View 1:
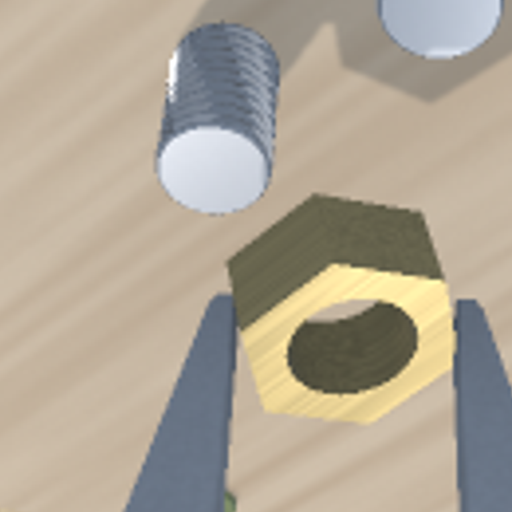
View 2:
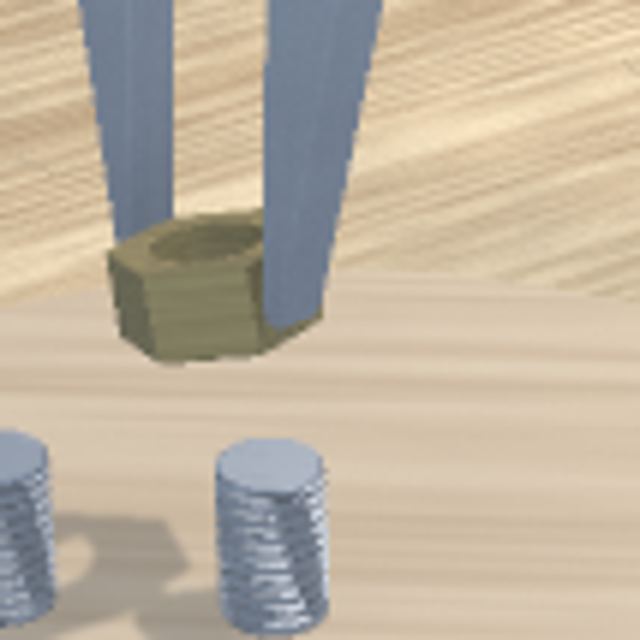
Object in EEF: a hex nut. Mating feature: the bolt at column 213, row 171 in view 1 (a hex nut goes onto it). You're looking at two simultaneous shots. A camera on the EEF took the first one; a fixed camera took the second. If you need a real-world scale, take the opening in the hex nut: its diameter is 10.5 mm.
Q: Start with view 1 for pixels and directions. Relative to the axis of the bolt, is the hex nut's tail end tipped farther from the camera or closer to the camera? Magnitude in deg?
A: 0.0°

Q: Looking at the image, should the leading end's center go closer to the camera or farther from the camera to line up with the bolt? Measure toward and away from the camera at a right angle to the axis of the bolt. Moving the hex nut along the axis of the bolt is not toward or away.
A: Closer

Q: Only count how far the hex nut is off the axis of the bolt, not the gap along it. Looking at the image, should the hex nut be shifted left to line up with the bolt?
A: Yes

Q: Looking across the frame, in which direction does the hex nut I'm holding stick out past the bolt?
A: To the right.

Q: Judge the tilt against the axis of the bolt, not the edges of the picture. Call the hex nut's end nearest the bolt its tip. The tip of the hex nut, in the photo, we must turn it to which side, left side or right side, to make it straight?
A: right

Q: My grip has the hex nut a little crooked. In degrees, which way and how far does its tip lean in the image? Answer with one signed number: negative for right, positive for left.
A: 11.7°
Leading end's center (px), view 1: [333, 274]
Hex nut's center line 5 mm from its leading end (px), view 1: [344, 317]
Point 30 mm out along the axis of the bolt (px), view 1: [180, 439]
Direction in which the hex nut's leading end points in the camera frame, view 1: [-0.18, -0.68, 0.71]
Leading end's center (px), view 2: [222, 330]
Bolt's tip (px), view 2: [269, 462]
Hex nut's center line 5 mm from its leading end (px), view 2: [212, 278]
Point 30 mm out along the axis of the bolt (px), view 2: [258, 161]
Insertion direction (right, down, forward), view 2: [0.09, 0.92, 0.37]
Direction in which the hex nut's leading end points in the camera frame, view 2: [0.19, 0.96, 0.20]
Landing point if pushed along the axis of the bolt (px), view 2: [225, 405]
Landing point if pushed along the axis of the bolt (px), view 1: [335, 213]
